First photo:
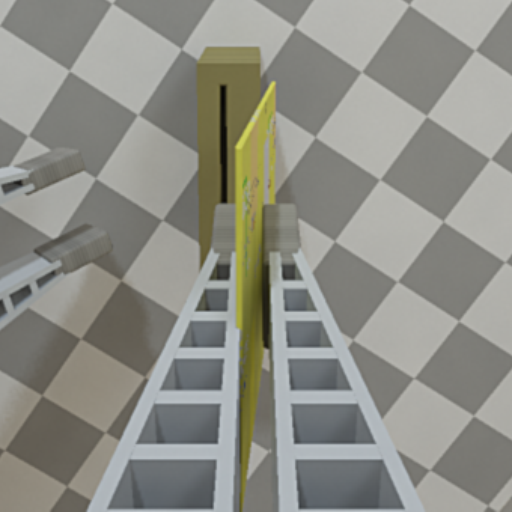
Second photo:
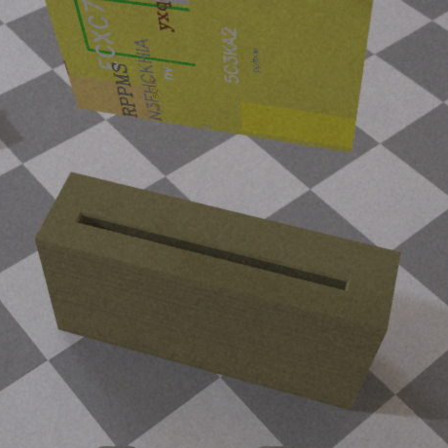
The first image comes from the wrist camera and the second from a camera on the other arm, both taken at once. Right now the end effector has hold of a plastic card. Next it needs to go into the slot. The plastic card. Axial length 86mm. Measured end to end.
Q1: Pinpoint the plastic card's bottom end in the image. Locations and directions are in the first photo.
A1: (273, 179)

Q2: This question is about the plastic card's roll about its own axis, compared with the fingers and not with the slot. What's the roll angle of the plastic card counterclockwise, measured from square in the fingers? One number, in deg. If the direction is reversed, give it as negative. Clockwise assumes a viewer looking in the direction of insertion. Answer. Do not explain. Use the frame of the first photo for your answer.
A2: 0

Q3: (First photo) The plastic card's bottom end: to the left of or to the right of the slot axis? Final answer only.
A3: right

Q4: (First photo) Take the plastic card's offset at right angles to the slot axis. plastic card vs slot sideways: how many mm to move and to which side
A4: 14 mm, left

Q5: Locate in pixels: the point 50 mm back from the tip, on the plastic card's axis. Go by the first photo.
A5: (258, 245)

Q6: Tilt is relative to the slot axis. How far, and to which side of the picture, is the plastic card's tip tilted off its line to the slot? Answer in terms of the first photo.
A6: 5° to the right

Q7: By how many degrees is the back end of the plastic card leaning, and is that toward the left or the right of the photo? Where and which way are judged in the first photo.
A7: 5°, toward the left.

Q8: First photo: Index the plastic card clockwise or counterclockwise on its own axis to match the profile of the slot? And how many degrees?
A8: 0°

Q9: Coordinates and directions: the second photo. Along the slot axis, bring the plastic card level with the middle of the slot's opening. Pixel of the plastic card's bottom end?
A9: (206, 191)

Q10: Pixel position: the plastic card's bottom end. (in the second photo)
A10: (209, 128)

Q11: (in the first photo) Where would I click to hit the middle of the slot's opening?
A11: (223, 174)

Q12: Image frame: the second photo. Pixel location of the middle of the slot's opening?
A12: (209, 250)

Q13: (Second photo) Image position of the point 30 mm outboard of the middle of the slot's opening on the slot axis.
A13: (216, 141)

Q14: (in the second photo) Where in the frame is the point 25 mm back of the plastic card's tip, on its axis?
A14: (199, 21)

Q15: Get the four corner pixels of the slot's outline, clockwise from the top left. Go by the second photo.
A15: (82, 213), (346, 280), (344, 288), (79, 221)

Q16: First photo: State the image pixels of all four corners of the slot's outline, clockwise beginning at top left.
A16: (219, 86), (226, 86), (227, 259), (221, 259)

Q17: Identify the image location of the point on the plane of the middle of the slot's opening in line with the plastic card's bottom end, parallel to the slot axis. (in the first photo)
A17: (271, 158)

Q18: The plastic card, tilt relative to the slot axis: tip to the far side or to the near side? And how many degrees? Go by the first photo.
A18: far side, 5°

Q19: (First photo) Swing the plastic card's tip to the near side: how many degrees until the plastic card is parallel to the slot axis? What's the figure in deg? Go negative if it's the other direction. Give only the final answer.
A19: 5

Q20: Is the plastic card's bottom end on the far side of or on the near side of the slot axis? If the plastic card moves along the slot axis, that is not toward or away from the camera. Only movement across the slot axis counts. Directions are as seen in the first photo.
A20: near side

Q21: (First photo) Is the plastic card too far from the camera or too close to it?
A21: Too close to the camera, by 5 mm.

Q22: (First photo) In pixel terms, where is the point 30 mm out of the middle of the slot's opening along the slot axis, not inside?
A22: (217, 213)

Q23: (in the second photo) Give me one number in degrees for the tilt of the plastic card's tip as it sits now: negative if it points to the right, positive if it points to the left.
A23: -6°

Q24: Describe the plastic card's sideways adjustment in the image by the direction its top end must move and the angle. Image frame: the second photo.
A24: Right, 6°

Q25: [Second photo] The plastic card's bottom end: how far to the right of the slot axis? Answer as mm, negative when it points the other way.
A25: -1

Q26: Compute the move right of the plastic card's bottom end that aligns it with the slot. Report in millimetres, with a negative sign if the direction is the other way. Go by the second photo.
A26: 1
